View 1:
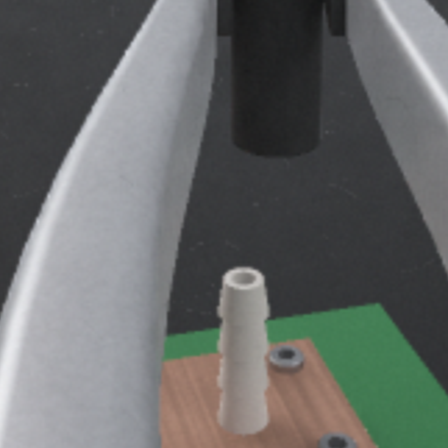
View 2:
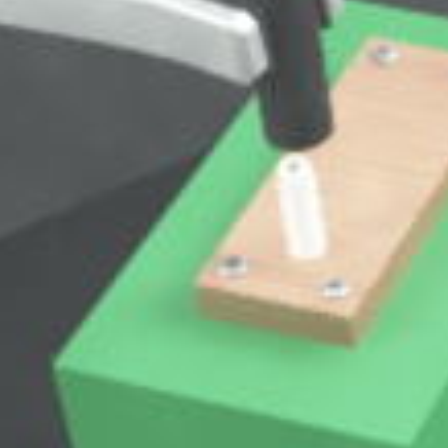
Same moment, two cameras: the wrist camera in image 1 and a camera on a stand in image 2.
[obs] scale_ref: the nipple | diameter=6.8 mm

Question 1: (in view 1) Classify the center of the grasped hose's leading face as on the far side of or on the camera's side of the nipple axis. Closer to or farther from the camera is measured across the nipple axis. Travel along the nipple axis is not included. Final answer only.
Far side

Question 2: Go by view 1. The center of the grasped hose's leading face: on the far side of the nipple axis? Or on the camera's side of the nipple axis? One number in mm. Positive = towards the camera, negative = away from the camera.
-8.2
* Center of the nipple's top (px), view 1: (243, 278)
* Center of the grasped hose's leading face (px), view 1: (276, 139)
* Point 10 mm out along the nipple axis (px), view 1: (243, 207)
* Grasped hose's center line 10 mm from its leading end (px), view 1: (276, 69)
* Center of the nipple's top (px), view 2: (293, 166)
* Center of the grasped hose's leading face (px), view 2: (299, 130)
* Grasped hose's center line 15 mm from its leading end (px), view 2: (288, 65)
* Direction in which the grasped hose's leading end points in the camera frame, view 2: [-0.03, 0.77, 0.64]
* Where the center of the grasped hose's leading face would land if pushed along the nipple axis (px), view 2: (310, 196)
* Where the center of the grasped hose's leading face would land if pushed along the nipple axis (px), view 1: (275, 248)
